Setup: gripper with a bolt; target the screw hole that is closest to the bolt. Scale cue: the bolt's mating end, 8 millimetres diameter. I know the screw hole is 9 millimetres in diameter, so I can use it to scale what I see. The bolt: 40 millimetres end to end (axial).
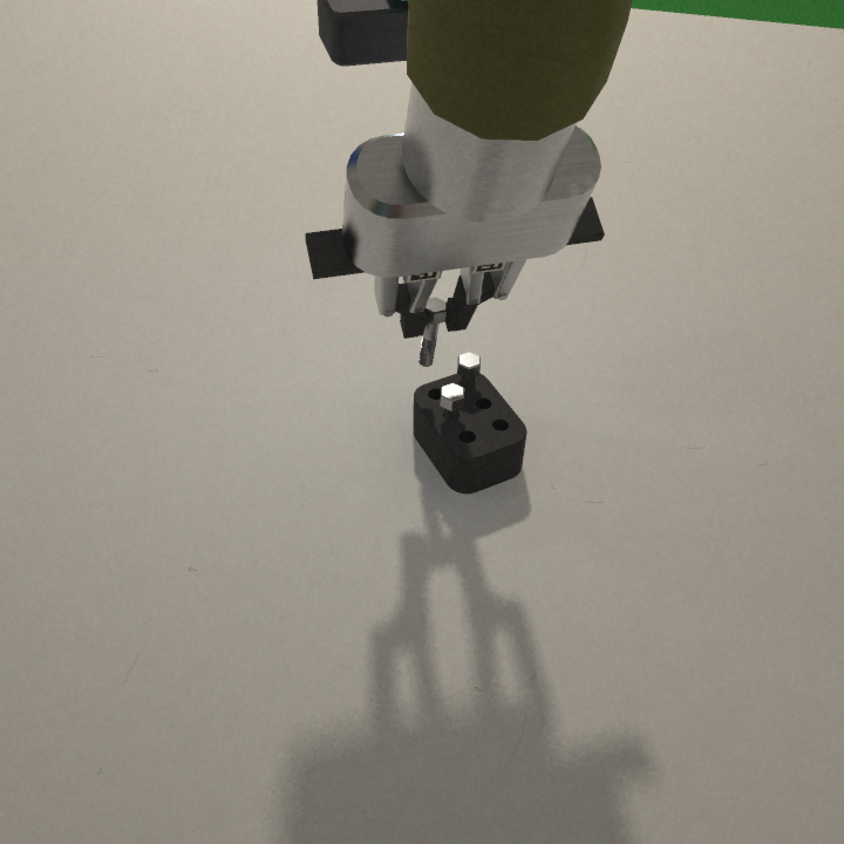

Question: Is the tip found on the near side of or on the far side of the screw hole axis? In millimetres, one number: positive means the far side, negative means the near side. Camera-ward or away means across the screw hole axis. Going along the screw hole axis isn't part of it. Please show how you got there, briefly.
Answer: Tip at (425, 362), screw hole at (435, 394)
Gap along the axis ≈ 18.8 mm
Pushed straight in, it lands at (424, 387)
Its miss has a component of 6.0 px to the far side
Scale that way ≈ 1.23 px/mm
Offset = 6.0 / 1.23 = 4.9 mm
=> 4.9

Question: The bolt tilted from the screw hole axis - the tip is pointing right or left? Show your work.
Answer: Tip at (425, 362)
30 mm back along its center line: (432, 319)
If it were straight, that would be at (426, 319)
The difference has a component of 5.7 px right
At about 1.91 px/mm, that's 5.7 / 1.91 = 3.0 mm
Its rear end leans asin(3.0 / 30) = 6° that way, so its tip points left
=> left
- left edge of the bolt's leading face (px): (418, 361)
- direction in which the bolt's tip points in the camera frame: [-0.12, 0.70, 0.71]
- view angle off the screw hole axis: 46°
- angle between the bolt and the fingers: 23°
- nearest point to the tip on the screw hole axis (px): (436, 368)
